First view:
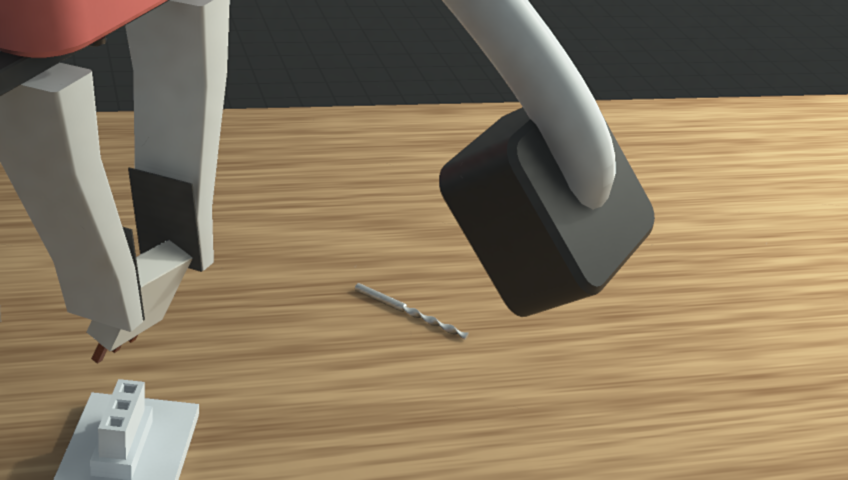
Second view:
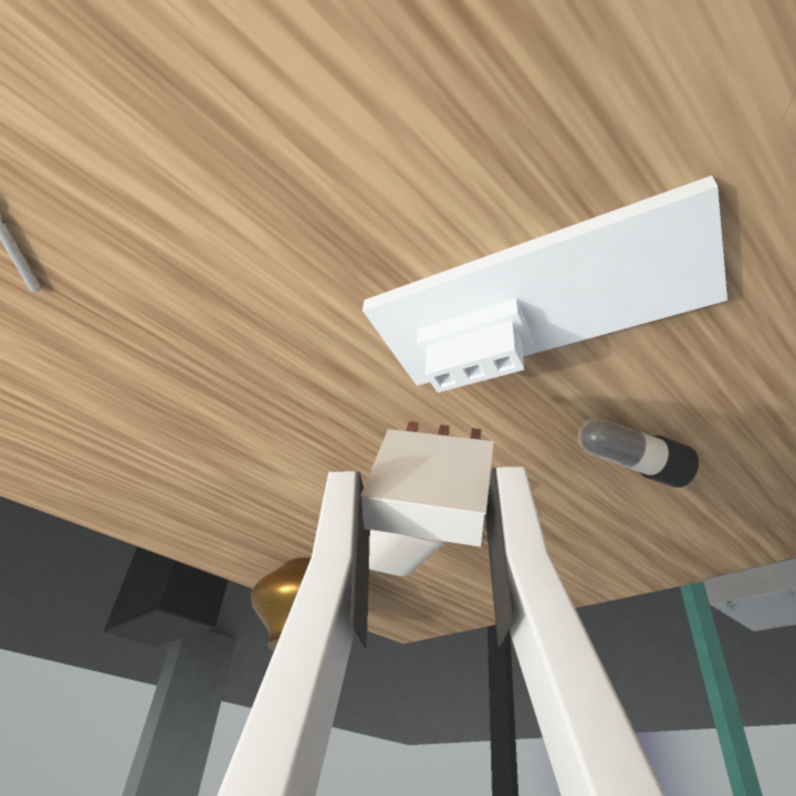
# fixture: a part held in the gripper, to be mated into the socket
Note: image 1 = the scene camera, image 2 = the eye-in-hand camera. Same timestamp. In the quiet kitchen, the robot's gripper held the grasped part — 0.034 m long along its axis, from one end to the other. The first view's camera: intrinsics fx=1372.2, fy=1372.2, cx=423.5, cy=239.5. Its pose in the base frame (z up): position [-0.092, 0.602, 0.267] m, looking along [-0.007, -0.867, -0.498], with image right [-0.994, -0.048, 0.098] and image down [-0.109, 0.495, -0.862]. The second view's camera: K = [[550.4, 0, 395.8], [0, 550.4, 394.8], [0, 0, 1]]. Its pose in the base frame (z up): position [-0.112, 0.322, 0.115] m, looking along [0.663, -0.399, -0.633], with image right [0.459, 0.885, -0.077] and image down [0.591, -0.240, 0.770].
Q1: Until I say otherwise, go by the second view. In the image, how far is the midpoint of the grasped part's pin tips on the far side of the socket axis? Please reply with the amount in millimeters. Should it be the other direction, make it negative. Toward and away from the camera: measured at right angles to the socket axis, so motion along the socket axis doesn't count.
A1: 8.1

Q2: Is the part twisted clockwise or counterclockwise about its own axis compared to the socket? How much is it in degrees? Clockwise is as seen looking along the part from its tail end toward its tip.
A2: clockwise, 24°

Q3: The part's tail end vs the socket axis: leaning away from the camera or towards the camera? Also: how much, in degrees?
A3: towards, 20°

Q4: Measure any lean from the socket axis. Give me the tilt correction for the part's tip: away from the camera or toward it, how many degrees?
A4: Toward the camera, 20°
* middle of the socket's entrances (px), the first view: (121, 404)
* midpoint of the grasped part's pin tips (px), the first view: (113, 349)
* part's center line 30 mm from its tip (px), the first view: (150, 273)
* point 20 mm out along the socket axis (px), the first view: (121, 347)
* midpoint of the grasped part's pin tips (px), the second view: (444, 428)
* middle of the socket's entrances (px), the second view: (474, 372)
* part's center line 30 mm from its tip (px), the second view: (424, 507)
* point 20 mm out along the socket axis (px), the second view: (475, 436)
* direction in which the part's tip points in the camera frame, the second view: [0.21, -0.49, 0.84]
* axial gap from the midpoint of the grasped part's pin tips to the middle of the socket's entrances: 12.0 mm
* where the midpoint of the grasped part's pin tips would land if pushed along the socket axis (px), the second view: (445, 392)
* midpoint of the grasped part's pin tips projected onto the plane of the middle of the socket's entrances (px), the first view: (114, 382)

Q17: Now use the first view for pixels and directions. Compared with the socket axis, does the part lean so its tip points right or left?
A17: left

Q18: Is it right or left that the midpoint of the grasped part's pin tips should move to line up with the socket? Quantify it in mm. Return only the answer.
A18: right, 2.1 mm

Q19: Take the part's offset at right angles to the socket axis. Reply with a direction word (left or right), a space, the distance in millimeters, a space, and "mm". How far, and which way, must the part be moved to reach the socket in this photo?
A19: right 2.1 mm
